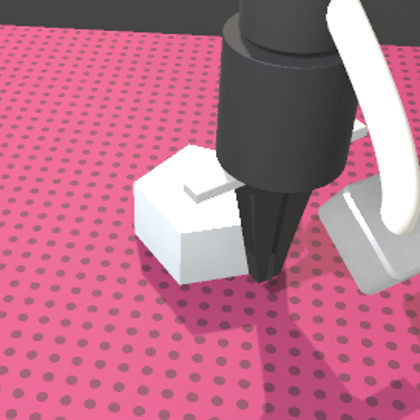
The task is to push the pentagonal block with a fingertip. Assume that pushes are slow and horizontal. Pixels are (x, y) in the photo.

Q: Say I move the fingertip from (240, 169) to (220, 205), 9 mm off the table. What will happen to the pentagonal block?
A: It slides along with almost no turn.
